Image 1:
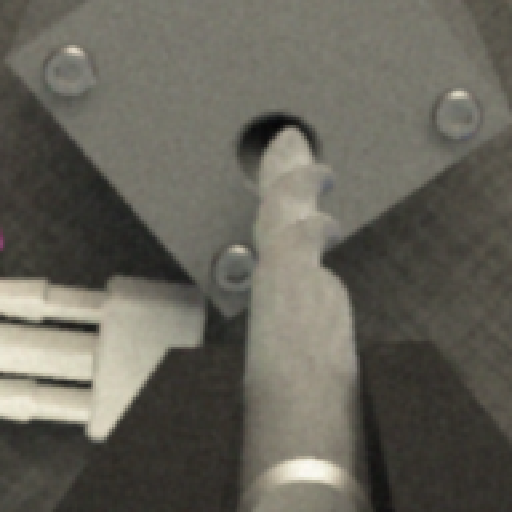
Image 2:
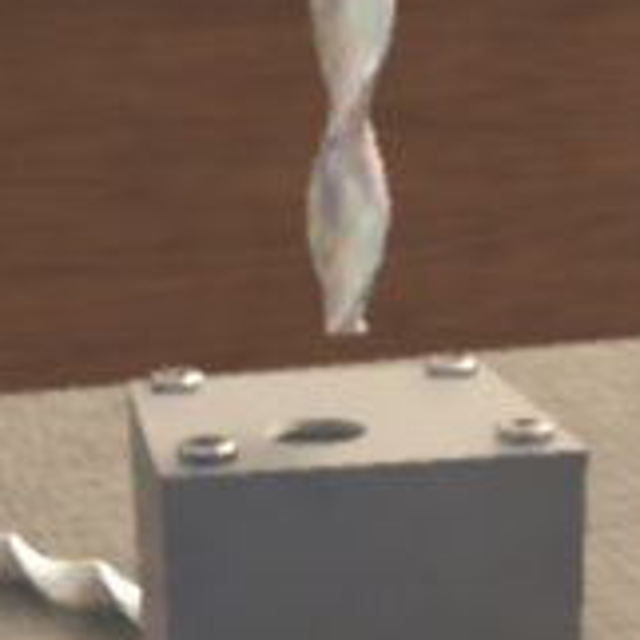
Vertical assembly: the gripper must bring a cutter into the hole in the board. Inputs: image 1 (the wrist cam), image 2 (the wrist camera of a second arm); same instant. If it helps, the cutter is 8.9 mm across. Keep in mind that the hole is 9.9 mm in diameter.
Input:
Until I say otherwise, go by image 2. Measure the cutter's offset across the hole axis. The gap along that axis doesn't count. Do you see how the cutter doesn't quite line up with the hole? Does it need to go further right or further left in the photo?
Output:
It needs to go further left.
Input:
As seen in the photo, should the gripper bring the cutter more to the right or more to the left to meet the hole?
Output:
It should bring it more to the left.
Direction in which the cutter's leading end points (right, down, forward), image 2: [-0.03, 0.98, 0.19]
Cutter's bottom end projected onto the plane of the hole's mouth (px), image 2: [345, 426]
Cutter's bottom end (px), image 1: [296, 162]
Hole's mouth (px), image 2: [315, 431]
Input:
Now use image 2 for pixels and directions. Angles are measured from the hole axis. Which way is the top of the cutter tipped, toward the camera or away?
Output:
away
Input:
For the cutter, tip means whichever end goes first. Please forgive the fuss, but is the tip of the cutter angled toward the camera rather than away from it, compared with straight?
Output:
Yes
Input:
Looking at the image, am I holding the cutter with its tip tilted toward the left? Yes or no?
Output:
Yes
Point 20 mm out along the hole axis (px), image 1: [279, 215]
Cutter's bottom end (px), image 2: [344, 330]
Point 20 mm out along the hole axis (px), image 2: [311, 253]
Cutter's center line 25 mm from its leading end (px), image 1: [297, 216]
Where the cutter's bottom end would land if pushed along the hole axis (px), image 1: [294, 131]
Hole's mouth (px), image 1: [276, 155]
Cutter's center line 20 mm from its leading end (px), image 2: [348, 146]
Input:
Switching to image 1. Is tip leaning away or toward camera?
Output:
away
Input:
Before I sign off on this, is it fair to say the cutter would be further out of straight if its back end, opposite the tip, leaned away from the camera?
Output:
No
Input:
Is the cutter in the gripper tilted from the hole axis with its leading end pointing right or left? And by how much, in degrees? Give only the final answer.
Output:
1° right
